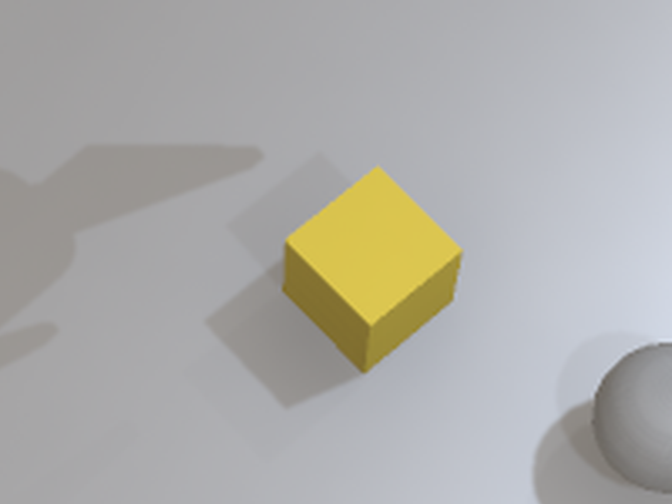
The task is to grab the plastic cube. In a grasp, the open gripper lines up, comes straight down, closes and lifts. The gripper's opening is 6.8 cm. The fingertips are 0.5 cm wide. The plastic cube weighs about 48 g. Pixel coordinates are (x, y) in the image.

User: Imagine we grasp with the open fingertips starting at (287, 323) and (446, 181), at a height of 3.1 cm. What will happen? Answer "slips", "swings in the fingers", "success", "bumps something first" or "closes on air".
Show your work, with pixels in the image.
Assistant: Way in: clear.
The fingers overlap it by 0.6 cm from their tips.
Width at the pads: 3.7 cm
Once gripped, the pads press on it head-on.
Weight: about 48 g
Center of mass: (370, 271), 0.2 cm horizontally from the middle of where it's gripped
The pads can hold that.
Answer: success
